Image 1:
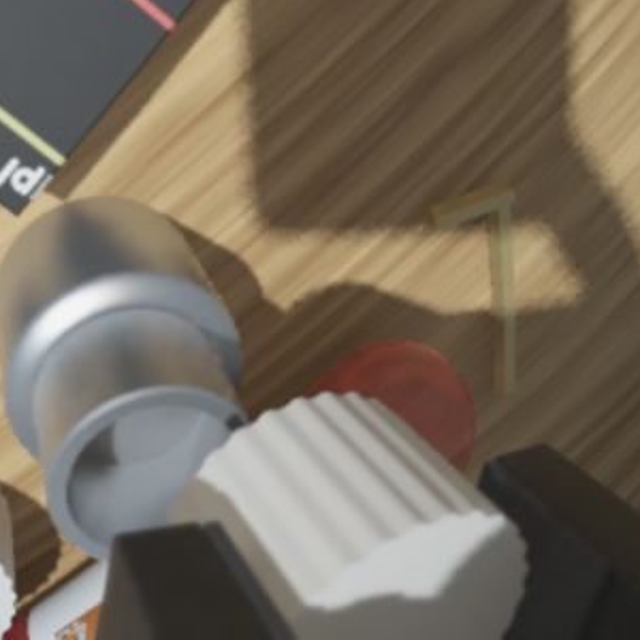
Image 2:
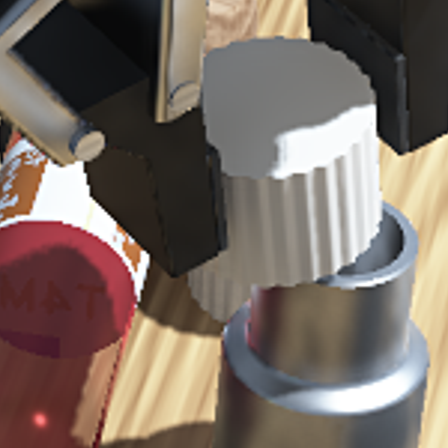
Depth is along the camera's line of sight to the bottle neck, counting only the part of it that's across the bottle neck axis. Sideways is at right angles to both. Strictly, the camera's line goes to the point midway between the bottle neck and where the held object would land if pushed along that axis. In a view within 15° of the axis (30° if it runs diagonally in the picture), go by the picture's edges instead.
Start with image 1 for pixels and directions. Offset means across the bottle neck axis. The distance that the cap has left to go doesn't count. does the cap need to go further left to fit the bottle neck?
yes
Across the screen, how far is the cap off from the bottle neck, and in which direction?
11.8 mm to the right
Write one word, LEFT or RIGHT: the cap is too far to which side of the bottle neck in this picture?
RIGHT
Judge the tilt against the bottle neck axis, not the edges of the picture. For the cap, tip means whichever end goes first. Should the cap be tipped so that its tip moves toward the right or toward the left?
Its tip should move toward the right.
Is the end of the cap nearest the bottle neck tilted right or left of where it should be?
left
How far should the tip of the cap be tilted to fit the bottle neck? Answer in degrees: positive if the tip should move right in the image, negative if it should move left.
+10°
